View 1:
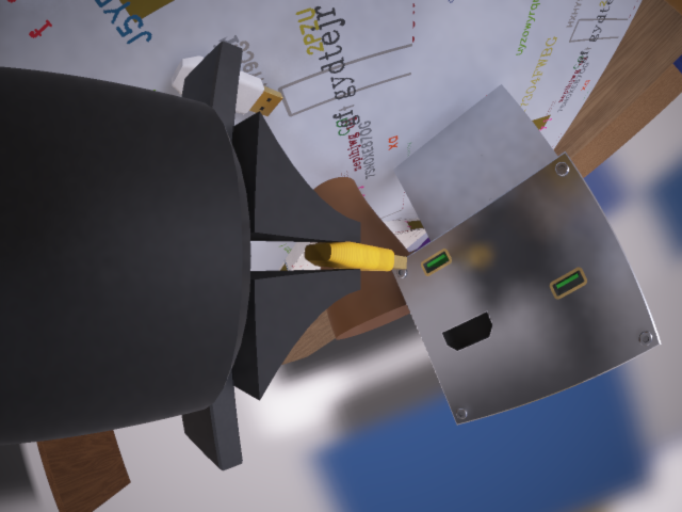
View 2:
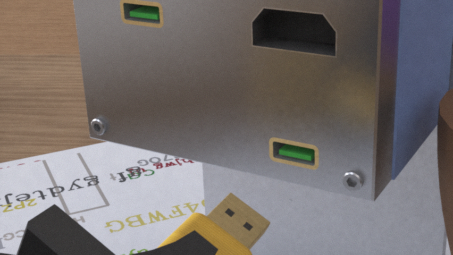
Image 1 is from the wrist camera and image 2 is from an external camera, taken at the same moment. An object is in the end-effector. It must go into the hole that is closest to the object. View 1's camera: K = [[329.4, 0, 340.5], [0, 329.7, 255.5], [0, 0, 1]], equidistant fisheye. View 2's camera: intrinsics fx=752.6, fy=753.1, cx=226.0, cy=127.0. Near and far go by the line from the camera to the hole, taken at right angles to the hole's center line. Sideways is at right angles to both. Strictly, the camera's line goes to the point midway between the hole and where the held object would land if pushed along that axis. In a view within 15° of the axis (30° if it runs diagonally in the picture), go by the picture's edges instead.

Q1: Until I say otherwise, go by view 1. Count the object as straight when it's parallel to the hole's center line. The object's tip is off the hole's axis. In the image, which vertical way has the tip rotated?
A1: Down
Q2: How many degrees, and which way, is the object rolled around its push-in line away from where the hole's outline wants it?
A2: 29° clockwise.
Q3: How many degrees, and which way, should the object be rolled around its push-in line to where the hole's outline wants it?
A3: 29° counterclockwise.
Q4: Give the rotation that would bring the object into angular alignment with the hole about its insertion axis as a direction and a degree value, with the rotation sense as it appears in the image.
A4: anticlockwise 29 deg
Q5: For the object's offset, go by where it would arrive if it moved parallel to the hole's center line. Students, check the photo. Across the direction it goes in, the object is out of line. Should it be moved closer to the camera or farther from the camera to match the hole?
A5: Closer
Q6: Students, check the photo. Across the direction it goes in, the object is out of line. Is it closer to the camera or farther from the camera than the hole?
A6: Farther
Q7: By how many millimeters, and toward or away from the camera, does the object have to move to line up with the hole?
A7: 3.1 mm toward the camera.
